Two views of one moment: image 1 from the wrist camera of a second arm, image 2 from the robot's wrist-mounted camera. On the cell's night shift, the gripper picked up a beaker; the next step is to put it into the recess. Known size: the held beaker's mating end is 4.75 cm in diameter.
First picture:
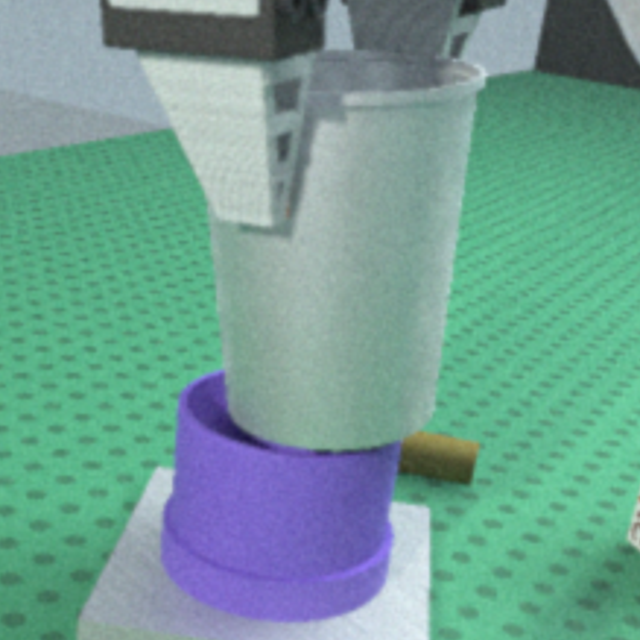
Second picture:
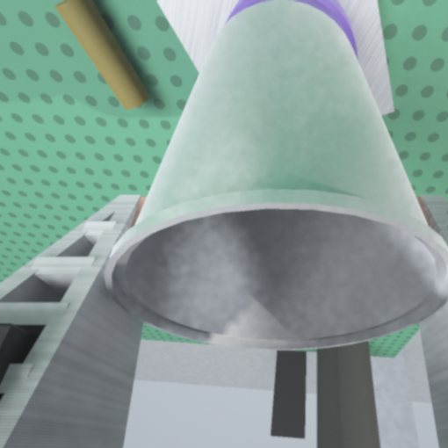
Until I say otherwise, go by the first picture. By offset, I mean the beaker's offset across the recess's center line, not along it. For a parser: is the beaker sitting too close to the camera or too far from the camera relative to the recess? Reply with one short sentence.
It is too close to the camera.
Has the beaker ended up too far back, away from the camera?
No
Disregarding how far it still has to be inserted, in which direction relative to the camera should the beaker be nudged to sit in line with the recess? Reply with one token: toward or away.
away
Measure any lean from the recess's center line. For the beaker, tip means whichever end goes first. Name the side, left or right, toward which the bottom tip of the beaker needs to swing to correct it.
left
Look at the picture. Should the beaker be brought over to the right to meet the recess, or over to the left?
left
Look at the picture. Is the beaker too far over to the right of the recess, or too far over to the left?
right
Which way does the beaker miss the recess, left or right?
right
